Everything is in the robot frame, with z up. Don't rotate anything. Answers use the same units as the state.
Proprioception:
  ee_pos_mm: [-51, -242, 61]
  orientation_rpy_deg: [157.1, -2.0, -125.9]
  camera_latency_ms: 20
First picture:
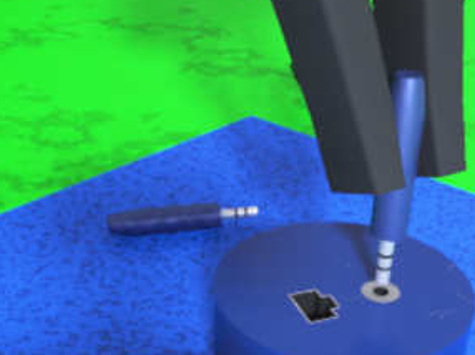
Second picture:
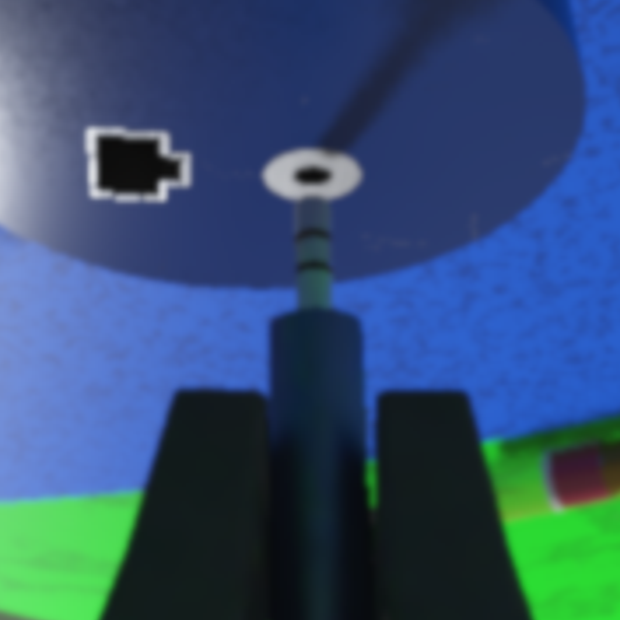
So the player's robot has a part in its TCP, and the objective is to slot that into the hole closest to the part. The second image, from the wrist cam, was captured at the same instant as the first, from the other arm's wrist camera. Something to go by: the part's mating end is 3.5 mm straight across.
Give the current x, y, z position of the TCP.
[-51, -242, 61]

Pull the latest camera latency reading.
20 ms

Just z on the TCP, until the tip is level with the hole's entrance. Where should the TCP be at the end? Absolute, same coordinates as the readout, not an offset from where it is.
[-51, -242, 58]
